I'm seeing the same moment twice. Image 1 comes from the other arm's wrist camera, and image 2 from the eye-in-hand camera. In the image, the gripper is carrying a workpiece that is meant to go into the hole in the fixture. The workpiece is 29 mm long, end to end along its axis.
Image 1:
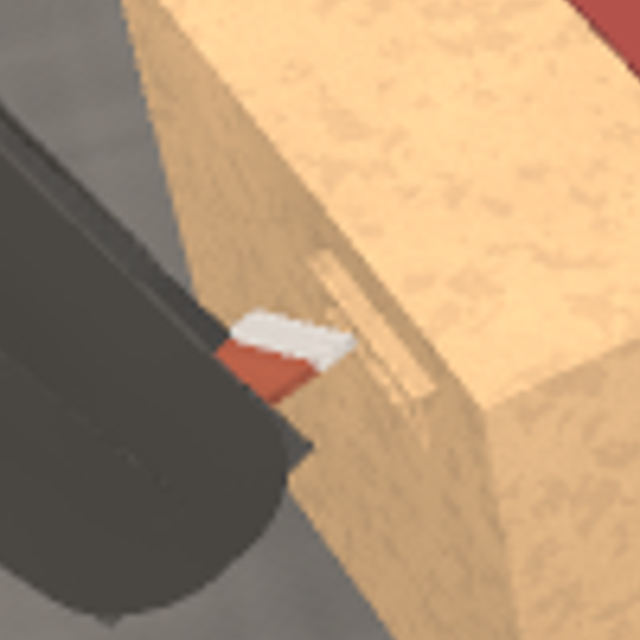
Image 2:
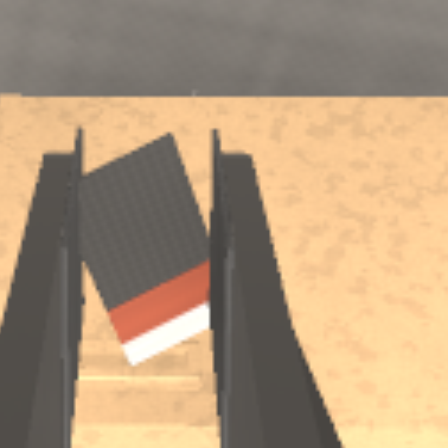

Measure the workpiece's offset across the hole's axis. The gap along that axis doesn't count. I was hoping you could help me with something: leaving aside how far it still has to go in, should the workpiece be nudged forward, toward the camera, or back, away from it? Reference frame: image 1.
forward
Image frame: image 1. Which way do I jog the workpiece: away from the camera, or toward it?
toward
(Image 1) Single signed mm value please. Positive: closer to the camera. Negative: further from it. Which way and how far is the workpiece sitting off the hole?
-6.4
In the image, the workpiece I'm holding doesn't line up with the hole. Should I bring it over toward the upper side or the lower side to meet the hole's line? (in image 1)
lower
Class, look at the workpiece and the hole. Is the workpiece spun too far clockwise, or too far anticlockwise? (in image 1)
anticlockwise
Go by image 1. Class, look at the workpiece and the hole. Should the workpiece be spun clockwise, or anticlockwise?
clockwise
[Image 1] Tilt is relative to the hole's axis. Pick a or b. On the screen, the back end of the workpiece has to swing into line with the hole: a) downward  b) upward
b
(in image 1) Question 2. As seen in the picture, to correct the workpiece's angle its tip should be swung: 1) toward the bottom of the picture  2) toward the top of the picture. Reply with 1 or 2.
1
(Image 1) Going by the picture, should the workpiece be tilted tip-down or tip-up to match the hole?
tip-down
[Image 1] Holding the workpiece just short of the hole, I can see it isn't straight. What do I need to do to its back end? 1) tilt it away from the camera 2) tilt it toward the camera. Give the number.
1
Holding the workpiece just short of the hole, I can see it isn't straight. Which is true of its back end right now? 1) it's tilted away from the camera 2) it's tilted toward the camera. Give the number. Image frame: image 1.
2
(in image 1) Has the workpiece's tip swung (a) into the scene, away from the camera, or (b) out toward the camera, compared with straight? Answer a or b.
a
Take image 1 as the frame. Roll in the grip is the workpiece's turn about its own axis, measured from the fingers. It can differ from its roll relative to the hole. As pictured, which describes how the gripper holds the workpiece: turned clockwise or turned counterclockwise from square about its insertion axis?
It's held turned counterclockwise from square.
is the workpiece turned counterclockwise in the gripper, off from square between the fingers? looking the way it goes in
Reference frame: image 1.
yes
